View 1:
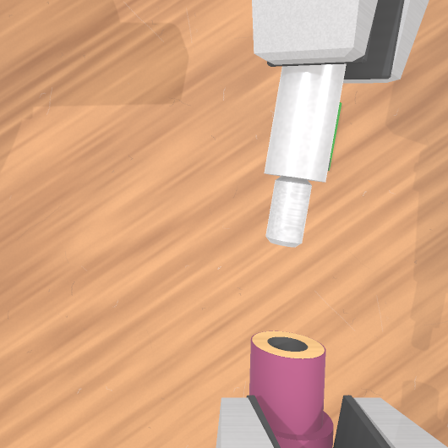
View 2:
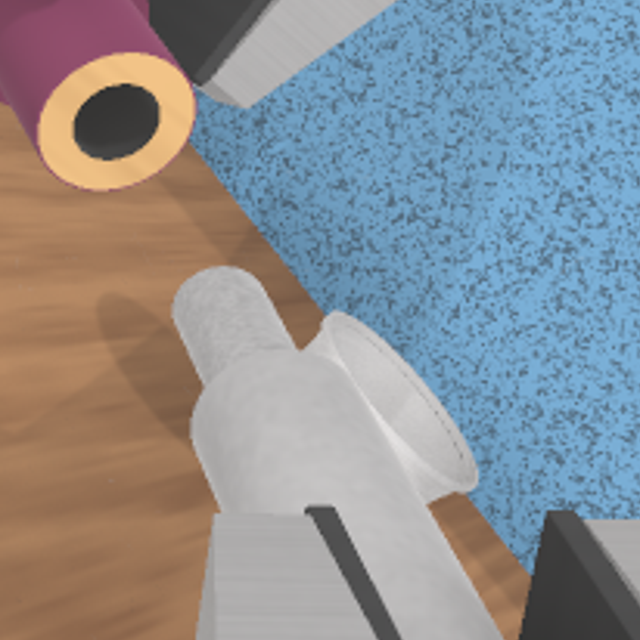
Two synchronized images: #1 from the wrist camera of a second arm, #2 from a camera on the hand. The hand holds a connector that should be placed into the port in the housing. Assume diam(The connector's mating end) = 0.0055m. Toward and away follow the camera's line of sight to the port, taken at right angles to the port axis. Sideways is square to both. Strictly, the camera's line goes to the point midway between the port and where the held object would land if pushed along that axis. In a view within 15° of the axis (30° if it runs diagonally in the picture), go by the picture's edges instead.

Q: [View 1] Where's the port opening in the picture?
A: (287, 344)
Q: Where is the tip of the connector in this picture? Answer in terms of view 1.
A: (282, 244)
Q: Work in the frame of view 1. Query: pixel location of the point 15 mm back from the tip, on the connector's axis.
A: (298, 153)
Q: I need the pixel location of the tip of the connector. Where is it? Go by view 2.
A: (215, 298)
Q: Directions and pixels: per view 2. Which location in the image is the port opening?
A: (116, 122)
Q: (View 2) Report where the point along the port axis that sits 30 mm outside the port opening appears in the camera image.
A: (331, 452)
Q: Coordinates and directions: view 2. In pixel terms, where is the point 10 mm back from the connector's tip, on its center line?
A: (270, 409)
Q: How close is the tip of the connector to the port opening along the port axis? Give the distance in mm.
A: 16 mm
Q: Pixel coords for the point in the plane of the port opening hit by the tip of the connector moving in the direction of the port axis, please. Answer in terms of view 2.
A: (113, 139)
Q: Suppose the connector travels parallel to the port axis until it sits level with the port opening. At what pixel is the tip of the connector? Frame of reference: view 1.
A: (279, 341)
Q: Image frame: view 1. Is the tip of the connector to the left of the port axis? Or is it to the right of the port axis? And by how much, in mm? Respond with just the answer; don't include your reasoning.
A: 1 mm left
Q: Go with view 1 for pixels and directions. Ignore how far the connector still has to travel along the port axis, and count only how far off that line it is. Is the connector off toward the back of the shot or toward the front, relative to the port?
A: Toward the back
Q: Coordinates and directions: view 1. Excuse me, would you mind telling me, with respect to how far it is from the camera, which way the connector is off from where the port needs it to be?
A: Too far from the camera
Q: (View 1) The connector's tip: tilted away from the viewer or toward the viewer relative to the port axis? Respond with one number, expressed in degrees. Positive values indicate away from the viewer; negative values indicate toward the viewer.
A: -5
